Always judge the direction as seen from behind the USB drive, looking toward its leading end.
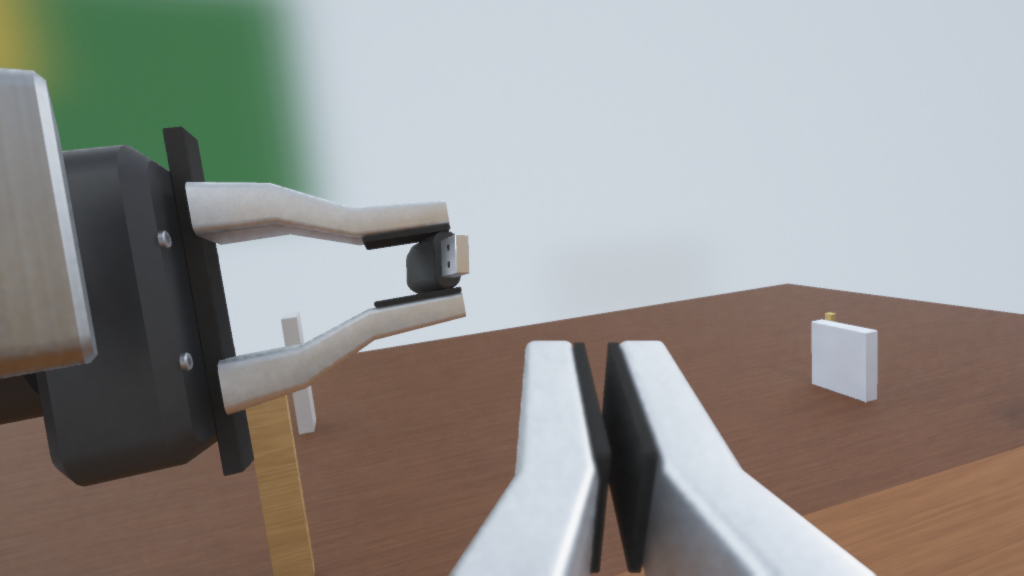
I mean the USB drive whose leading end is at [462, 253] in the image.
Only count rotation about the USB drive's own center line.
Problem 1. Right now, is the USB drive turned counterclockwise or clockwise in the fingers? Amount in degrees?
Counterclockwise, 9 deg
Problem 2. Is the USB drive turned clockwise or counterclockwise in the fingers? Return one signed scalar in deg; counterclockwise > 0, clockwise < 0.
+9
